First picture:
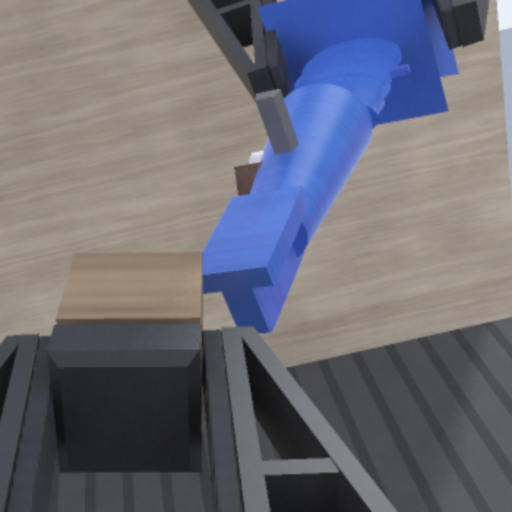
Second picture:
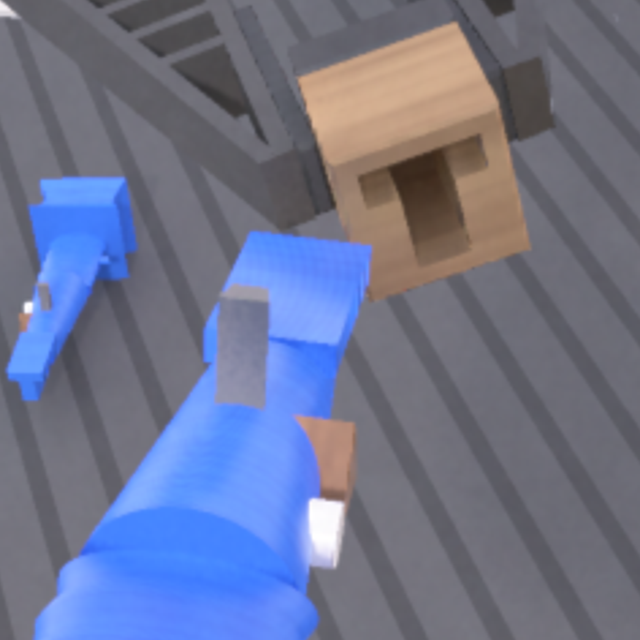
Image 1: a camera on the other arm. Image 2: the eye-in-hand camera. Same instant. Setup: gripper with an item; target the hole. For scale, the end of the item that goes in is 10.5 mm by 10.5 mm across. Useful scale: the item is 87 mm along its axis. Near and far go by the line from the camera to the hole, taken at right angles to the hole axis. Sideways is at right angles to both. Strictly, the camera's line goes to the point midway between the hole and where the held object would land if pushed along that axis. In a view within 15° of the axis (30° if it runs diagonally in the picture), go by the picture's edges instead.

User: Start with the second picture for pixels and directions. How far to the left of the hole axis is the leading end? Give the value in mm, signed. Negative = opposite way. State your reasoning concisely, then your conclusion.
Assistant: Leading end at [308, 291], hole at [432, 208]
Gap along the axis ≈ 3.6 mm
Pushed straight in, it lands at [302, 269]
Its miss has a component of 143.5 px to the left
Scale that way ≈ 11.5 px/mm
Offset = 143.5 / 11.5 = 12.5 mm
So: 12.5
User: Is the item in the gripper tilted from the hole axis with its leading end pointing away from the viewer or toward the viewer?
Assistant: Away
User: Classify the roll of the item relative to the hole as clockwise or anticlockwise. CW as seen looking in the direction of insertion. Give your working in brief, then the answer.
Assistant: Across its leading end, its midline runs from [252, 284] to [365, 298]
Matched to the hole, that would run from [254, 301] to [363, 281]
So it's rolled about 19° clockwise
So: Clockwise
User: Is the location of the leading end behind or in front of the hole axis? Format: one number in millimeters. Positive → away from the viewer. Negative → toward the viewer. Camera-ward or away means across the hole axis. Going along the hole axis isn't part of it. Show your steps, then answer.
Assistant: The second picture: leading end at [308, 291], hole at [432, 208]
The first picture: leading end at [242, 303], hole at [141, 307]
Let g be the gap along the axis, d the offset away from the second picture's camera, and s the offset to the right in the second picture
s ≈ -12.5 mm
In the second picture it looks 2.0 mm out along the axis: 0.53 g + 0.84 d + 0.06 s = 2.0
In the first picture it looks 2.1 mm out along the axis: 0.48 g - 0.87 d - 0.09 s = 2.1
Solving: g = 3.7 mm, d = 0.9 mm
So: 0.9
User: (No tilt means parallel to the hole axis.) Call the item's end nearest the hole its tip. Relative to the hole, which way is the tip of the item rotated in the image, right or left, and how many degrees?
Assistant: Right, 17 degrees
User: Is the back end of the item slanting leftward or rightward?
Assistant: It slants leftward.
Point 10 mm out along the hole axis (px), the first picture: [146, 270]
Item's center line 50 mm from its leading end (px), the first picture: [327, 116]
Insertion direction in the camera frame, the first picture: [-0.02, 0.48, -0.88]
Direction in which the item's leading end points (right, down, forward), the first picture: [-0.31, 0.61, -0.73]
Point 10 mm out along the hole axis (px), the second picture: [457, 268]
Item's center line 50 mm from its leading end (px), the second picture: [175, 629]
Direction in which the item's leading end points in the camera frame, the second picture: [0.24, -0.58, 0.78]
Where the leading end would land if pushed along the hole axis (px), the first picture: [242, 317]
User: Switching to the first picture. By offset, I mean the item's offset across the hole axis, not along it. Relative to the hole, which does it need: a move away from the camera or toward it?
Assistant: toward
